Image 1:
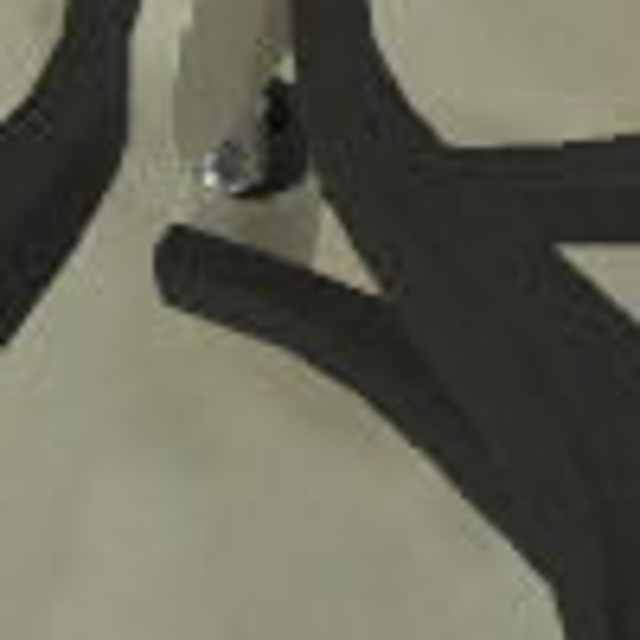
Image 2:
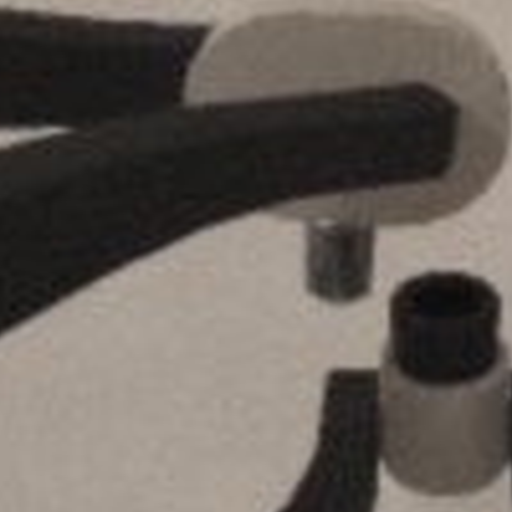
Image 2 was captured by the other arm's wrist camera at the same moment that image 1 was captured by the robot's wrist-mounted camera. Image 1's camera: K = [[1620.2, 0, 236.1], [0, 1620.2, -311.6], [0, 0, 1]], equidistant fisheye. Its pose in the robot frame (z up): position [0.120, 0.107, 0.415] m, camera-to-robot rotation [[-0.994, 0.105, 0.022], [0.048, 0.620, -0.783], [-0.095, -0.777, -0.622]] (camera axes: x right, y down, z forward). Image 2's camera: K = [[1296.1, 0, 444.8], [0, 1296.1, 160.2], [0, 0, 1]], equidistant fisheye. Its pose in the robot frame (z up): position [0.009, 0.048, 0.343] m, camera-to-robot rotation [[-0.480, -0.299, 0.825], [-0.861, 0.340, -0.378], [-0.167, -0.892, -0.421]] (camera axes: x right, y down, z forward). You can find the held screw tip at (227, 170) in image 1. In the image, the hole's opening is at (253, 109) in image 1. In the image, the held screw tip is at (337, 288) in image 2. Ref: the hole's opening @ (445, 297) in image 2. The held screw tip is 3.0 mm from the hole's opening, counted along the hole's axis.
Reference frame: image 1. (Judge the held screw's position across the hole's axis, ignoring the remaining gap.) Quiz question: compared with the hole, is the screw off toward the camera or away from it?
Toward it
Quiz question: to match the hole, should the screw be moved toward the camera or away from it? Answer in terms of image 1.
Away from it
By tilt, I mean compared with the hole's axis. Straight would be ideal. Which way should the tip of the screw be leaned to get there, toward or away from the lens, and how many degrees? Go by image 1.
Away from the lens, 5°
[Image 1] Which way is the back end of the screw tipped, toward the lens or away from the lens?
Away from the lens
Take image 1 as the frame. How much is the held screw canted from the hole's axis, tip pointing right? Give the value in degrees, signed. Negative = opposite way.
-1
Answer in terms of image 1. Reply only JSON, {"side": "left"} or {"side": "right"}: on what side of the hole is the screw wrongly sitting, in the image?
{"side": "left"}
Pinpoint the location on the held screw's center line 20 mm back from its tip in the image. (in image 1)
(229, 22)
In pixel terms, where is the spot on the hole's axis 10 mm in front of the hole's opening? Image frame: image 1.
(253, 45)
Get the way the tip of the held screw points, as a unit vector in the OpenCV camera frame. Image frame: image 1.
[-0.01, 0.90, 0.43]
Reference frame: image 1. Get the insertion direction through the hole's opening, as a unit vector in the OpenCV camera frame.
[0.01, 0.86, 0.51]
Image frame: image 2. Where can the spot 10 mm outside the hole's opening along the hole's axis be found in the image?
(445, 221)
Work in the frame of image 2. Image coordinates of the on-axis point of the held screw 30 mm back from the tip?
(353, 37)
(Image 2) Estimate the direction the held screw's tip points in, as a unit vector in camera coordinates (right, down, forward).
[-0.09, 0.90, 0.42]
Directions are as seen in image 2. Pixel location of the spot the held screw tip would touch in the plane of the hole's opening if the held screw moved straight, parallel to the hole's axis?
(338, 310)
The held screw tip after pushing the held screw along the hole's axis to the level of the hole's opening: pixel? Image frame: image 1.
(227, 188)
